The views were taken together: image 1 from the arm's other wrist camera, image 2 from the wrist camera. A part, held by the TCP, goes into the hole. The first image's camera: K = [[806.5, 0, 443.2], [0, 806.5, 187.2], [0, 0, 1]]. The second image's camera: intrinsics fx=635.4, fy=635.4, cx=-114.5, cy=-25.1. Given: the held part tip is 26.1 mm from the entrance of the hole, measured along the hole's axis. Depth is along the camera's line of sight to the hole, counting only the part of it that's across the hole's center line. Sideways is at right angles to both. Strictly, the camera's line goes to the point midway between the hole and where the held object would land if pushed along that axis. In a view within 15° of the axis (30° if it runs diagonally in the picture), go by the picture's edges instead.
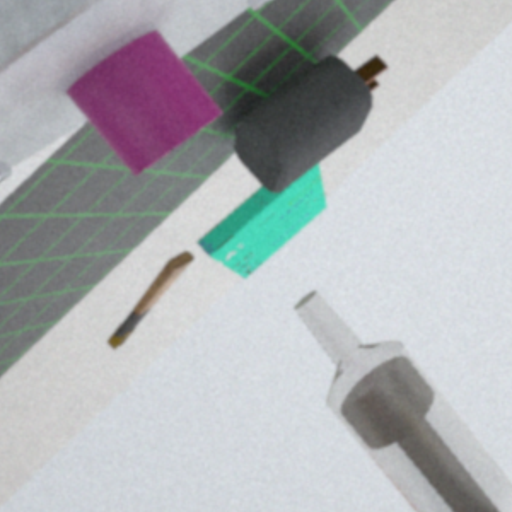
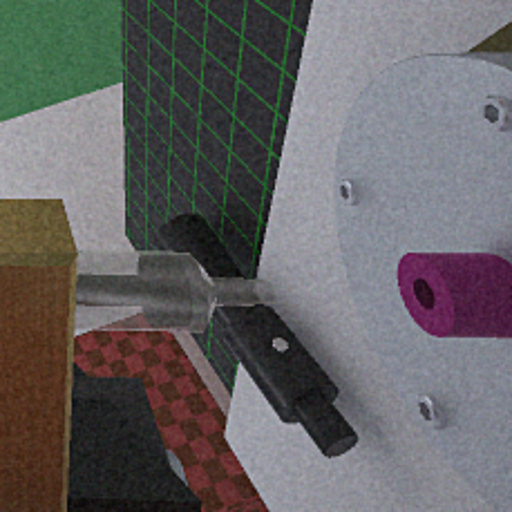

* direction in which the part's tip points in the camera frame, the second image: [1.00, -0.03, -0.09]
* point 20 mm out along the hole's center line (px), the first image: x=276, y=264
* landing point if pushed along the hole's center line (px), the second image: x=423, y=293
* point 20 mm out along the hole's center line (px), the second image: x=305, y=292
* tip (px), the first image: x=305, y=299
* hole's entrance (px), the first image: x=179, y=144
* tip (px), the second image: x=270, y=292
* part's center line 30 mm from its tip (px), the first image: x=433, y=458
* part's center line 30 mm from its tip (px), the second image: x=101, y=290
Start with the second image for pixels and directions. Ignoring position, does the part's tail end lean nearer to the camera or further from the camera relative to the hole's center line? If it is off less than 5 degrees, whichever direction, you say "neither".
neither
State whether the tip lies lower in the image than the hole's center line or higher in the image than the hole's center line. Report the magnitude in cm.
0.0 cm
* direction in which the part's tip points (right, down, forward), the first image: [-0.57, -0.79, -0.22]
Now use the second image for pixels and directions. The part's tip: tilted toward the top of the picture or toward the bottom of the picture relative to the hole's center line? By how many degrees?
0 degrees
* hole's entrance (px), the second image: x=423, y=293
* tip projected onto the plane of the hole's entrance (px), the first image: x=179, y=144
